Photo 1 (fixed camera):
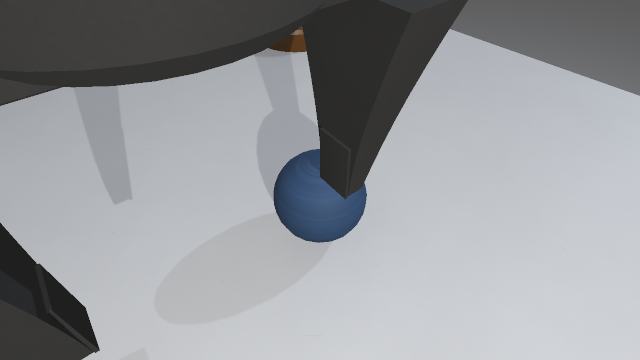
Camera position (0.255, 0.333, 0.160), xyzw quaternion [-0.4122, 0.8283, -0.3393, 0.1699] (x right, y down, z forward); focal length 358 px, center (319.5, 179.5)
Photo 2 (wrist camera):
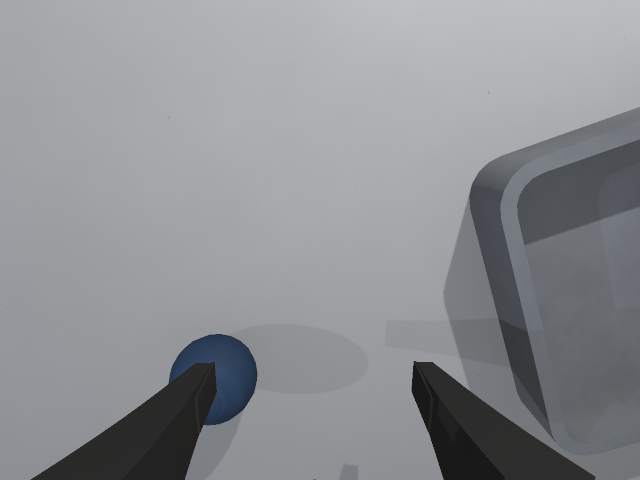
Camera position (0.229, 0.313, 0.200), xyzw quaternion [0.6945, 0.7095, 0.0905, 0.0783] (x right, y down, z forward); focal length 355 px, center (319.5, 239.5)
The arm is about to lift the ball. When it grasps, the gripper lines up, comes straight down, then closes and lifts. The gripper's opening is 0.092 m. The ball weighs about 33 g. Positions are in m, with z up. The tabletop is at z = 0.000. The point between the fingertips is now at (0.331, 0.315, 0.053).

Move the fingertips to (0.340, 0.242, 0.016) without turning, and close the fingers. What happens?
It's held firmly, and lifts cleanly.
